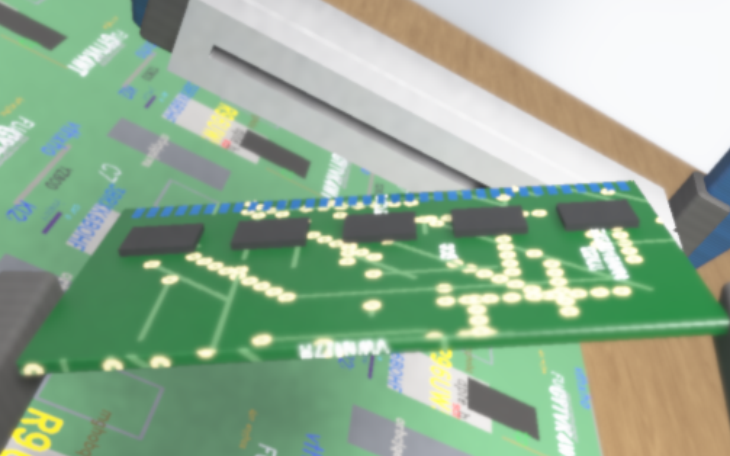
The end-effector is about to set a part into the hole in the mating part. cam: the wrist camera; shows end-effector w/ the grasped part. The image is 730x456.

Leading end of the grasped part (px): (380, 199)
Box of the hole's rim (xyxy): [216, 48, 636, 271]
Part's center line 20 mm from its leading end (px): (378, 256)
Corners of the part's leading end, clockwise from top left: (135, 207), (623, 180), (622, 191), (137, 218)
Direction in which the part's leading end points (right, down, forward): [-0.04, -0.54, 0.84]
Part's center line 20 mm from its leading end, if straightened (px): (365, 278)
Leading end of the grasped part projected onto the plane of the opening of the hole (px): (386, 167)
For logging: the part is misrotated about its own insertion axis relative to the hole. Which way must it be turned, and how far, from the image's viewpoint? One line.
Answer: clockwise 31 degrees
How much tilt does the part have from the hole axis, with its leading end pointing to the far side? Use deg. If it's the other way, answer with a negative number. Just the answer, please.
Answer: 9
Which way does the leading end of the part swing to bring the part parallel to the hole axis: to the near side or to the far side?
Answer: Near side
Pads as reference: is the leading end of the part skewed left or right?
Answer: Left
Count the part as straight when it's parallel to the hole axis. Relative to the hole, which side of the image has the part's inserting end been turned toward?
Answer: Left
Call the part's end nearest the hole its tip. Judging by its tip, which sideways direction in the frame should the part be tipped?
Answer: Right
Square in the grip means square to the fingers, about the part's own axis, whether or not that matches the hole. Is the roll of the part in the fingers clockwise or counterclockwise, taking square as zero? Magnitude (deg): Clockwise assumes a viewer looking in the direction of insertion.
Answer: 1° counterclockwise
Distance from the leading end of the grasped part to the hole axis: 0.84 cm
